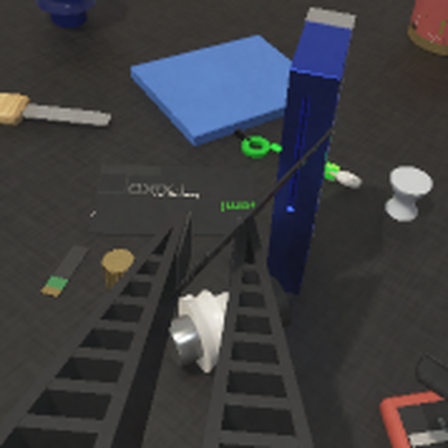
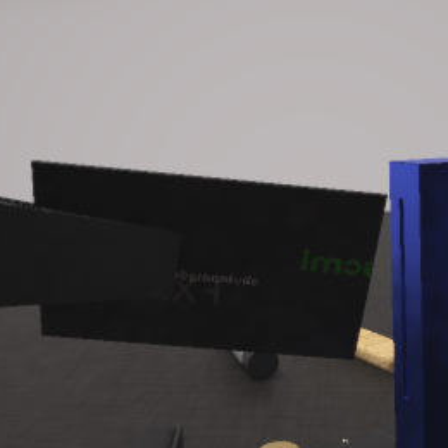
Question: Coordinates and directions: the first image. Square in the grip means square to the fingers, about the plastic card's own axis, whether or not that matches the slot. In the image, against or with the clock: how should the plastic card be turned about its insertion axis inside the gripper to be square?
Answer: against the clock
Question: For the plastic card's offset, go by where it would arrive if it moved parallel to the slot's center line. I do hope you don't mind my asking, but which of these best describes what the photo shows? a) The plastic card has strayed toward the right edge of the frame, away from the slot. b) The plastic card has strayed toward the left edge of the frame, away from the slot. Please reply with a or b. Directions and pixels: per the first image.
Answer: a
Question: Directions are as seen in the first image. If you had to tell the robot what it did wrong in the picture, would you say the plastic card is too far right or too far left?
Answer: I'd say it's too far right.
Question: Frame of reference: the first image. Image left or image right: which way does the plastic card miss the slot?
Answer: Image right
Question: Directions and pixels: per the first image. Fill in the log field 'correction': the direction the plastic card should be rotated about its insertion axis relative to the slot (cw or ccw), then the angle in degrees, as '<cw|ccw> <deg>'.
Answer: ccw 27
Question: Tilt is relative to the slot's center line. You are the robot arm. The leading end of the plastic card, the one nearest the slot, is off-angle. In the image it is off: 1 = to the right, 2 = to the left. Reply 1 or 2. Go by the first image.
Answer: 1
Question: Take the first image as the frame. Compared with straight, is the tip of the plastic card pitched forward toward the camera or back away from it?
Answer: The tip is pitched back away from the camera.
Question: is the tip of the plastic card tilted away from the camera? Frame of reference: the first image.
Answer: yes
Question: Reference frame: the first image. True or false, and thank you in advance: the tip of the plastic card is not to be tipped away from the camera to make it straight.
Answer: True
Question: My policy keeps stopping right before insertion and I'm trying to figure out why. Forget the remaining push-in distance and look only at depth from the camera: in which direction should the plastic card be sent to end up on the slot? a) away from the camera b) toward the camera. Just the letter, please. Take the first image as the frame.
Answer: a
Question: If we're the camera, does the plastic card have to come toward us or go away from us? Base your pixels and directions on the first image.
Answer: away from us
